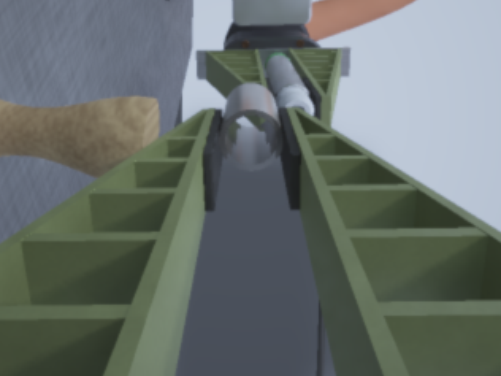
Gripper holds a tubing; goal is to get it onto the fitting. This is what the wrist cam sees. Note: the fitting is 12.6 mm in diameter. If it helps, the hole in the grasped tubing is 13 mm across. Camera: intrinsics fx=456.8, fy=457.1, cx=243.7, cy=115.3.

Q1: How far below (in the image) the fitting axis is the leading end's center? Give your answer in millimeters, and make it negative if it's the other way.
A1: -4.6
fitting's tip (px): [296, 114]
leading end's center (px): [250, 107]
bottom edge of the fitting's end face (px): [296, 127]
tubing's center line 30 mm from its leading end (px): [251, 135]
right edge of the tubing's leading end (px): [275, 107]
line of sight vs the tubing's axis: 14 deg
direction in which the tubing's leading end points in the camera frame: [0.01, -0.26, 0.97]
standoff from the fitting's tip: 9.4 mm
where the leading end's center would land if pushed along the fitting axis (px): [250, 100]
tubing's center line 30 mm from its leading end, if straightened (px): [251, 135]
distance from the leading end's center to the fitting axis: 16.6 mm
